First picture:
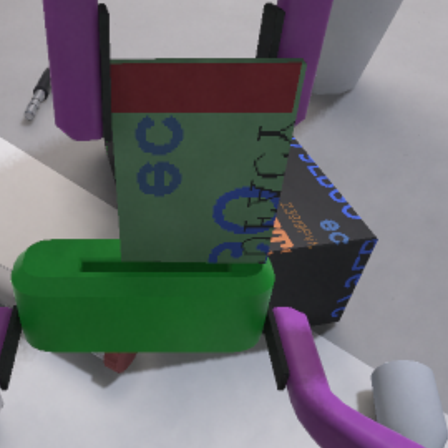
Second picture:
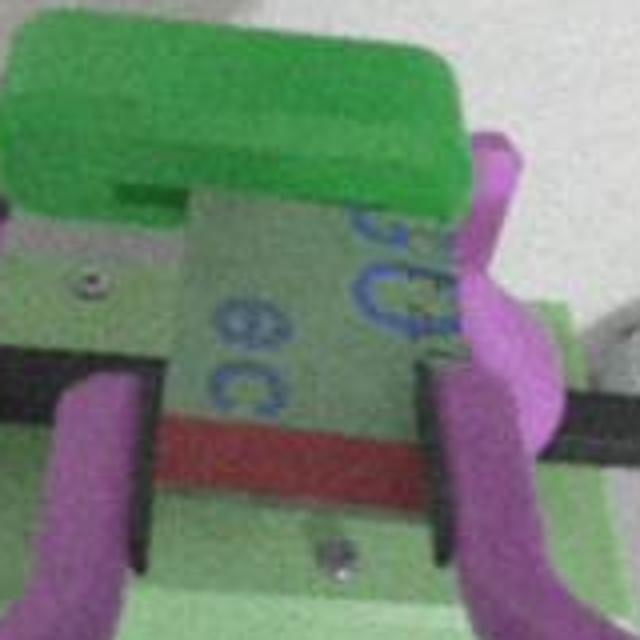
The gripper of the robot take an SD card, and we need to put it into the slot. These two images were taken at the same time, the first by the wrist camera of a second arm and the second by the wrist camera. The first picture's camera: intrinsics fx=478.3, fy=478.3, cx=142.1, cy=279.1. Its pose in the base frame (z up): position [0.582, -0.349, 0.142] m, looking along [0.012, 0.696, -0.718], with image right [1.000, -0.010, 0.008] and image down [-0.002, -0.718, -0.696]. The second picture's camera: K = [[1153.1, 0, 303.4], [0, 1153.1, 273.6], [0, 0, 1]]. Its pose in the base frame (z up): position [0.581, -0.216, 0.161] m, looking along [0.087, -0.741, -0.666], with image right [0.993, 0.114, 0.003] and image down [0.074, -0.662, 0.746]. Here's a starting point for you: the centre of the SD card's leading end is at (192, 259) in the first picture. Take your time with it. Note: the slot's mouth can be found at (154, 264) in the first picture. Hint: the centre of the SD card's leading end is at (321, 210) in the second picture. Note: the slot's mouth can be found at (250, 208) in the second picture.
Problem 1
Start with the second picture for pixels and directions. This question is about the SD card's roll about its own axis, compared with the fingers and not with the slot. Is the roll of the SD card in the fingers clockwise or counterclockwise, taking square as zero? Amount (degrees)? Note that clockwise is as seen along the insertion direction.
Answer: 10° clockwise

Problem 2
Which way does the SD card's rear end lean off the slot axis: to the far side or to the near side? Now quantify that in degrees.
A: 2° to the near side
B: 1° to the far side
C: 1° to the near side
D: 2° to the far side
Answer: D

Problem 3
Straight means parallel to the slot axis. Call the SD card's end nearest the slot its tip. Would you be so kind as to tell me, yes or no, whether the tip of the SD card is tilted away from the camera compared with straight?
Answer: No

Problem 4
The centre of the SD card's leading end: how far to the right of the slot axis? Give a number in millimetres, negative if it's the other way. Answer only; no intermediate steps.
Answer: 6.5

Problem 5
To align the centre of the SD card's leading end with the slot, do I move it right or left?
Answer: left
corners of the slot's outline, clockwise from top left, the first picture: (81, 259), (227, 259), (229, 270), (80, 270)
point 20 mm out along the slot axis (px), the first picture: (157, 153)
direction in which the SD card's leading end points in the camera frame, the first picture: [0.02, 0.73, 0.68]
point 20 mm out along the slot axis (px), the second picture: (243, 372)
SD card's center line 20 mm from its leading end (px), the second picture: (318, 378)
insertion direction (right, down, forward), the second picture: [-0.01, -0.69, 0.72]
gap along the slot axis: 0.4 mm
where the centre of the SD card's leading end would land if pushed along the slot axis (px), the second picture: (321, 207)
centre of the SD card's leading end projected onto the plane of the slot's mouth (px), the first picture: (192, 260)
